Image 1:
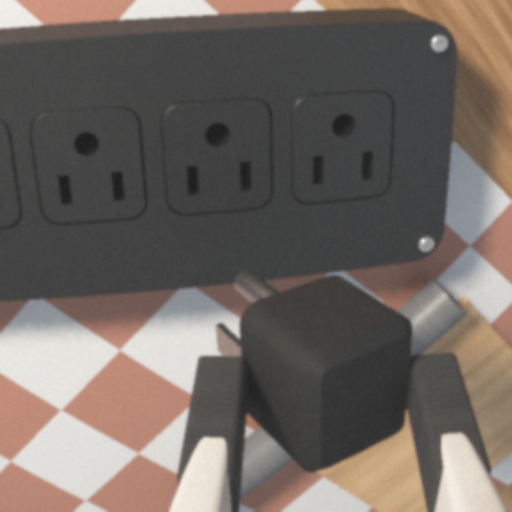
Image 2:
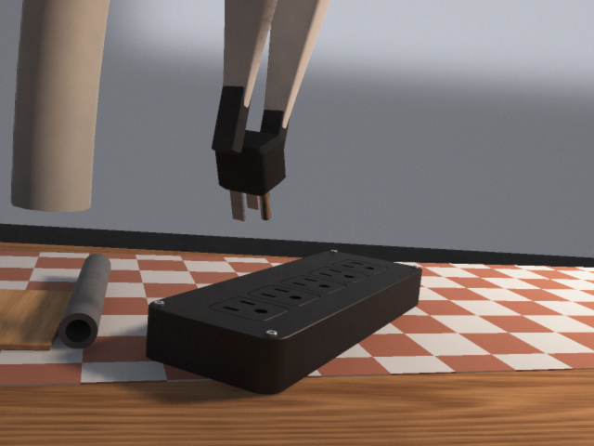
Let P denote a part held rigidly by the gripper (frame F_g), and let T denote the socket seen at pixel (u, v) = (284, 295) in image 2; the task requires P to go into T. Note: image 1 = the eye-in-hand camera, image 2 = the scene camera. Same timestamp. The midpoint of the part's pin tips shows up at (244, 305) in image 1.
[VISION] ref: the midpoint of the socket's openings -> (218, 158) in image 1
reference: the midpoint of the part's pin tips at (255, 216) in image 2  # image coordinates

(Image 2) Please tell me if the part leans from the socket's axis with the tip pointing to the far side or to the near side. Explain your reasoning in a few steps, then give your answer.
If it were straight, the part would be seen about 82° from end-on
It's seen about 63° from end-on
Its rear end leans 82 - 63 = 19° to the near side, so its tip points to the far side
So: far side
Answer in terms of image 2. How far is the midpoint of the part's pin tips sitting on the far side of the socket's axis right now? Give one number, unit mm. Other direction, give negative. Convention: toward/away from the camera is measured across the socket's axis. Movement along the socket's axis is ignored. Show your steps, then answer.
Image 2: tip at (255, 216), socket at (284, 295)
Image 1: tip at (244, 305), socket at (218, 158)
Let g be the gap along the axis, d the offset away from image 2's camera, and s the offset to the right in image 2
s ≈ -16.7 mm
In image 2 it looks 35.6 mm out along the axis: 0.97 g + 0.26 d + 0.01 s = 35.6
In image 1 it looks -4.8 mm across the axis (right is positive): -0.97 d - 0.25 s = -4.8
Solving: g = 34.4 mm, d = 9.3 mm
So: 9.3
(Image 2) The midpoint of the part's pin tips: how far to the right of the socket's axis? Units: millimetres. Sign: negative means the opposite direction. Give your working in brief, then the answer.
Tip at (255, 216), socket at (284, 295)
Gap along the axis ≈ 34.5 mm
Pushed straight in, it lands at (249, 287)
Its miss has a component of 35.1 px left
Scale that way ≈ 2.1 px/mm
Offset = 35.1 / 2.1 = 16.7 mm
So: -16.7
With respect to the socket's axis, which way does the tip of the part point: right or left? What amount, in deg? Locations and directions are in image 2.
right, 8°
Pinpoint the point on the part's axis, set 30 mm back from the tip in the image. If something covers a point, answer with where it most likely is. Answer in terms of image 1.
(333, 377)
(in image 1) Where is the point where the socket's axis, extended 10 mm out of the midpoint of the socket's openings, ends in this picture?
(223, 173)
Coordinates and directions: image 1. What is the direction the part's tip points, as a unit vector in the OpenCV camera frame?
[-0.55, -0.21, 0.81]
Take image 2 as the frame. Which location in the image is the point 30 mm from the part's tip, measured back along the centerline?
(250, 157)
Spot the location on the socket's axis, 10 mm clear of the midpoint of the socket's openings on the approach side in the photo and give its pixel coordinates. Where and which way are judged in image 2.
(286, 274)
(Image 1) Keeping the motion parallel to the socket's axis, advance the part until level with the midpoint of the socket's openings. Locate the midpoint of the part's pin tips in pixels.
(222, 230)
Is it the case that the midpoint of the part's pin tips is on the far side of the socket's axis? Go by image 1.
yes
